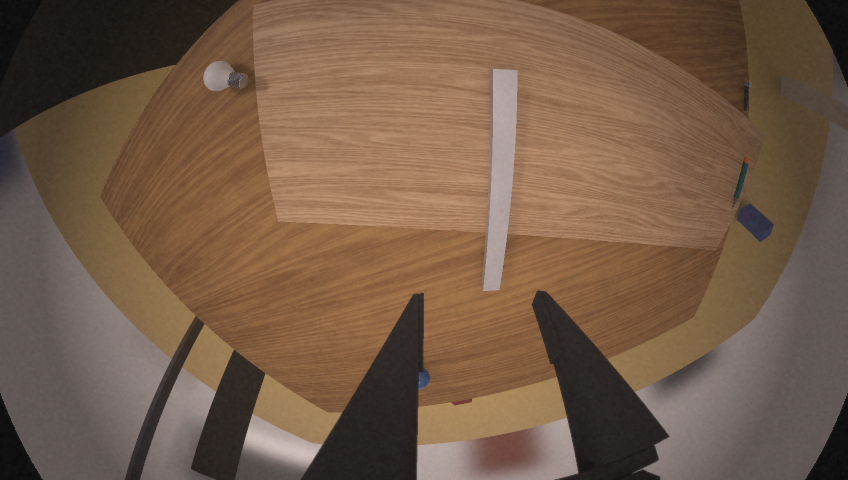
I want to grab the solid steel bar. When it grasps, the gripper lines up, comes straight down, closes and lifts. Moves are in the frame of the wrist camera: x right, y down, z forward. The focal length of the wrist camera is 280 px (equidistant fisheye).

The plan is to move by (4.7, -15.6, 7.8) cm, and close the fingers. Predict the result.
It swings in the fingers, since they grip too far from its center of mass.

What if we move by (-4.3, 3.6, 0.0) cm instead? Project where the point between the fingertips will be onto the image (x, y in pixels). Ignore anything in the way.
(380, 377)

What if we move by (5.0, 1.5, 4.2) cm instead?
(547, 305)

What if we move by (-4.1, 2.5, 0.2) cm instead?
(383, 354)

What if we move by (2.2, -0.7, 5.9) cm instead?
(497, 268)

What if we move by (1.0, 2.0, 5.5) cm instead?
(478, 311)

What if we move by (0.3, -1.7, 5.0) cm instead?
(468, 252)

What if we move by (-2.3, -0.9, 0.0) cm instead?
(425, 278)

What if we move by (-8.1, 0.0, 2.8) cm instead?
(315, 286)
